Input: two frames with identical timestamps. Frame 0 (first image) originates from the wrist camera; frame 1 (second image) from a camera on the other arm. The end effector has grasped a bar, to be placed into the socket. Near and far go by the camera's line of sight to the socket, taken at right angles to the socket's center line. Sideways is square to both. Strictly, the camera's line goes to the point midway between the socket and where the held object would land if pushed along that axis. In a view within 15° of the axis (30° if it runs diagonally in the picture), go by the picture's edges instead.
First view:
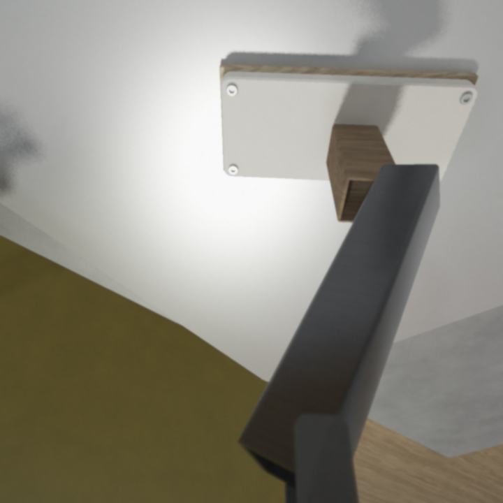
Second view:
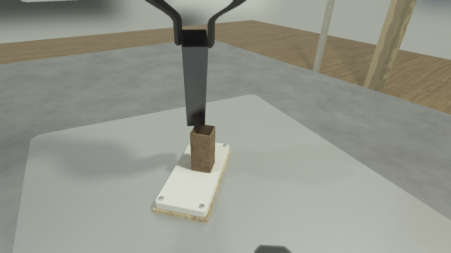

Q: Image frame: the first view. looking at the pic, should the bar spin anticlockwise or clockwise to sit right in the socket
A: clockwise

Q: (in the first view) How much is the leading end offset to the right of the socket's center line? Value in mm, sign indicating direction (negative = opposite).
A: 17

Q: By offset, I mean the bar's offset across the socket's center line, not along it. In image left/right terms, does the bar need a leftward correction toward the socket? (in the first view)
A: Yes

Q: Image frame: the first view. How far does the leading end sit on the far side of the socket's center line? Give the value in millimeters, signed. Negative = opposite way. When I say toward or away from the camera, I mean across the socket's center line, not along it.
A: -4

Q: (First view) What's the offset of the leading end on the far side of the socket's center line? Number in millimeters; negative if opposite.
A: -4

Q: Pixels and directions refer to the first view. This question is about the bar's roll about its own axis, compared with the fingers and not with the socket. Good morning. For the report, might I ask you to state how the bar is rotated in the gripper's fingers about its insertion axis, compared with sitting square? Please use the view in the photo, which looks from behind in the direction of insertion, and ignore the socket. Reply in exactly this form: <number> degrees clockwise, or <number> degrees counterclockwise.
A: 19 degrees counterclockwise

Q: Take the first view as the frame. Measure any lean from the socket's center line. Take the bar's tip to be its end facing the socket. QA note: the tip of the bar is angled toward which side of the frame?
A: Right

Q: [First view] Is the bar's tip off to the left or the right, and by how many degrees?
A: The right, 27°

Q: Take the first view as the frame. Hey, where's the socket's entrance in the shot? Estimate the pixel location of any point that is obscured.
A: x=369, y=202

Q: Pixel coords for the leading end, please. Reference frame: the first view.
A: x=411, y=186

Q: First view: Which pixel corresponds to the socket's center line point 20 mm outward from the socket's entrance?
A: x=379, y=233

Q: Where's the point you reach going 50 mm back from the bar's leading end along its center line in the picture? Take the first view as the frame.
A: x=369, y=282

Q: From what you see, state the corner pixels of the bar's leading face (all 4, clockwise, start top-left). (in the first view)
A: x=381, y=164, x=439, y=163, x=440, y=208, x=387, y=205

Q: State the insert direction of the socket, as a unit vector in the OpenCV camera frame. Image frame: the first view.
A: [0.05, -0.68, 0.73]

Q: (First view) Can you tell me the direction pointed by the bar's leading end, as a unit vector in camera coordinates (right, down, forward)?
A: [0.49, -0.69, 0.54]

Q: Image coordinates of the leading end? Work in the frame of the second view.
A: x=195, y=118

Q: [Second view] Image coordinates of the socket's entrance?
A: x=202, y=129

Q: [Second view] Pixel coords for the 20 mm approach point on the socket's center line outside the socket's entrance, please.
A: x=202, y=113

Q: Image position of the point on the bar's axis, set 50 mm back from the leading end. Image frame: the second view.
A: x=195, y=88

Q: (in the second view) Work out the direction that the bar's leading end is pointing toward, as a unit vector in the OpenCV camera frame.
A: [-0.08, 0.52, 0.85]

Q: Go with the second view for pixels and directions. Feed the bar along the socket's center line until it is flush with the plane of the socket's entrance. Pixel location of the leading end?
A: x=195, y=122

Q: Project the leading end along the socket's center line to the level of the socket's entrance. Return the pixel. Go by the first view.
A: x=407, y=178

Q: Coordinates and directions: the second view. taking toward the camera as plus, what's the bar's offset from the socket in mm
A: -15 mm

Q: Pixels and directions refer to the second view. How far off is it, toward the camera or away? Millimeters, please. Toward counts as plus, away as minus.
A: -15 mm
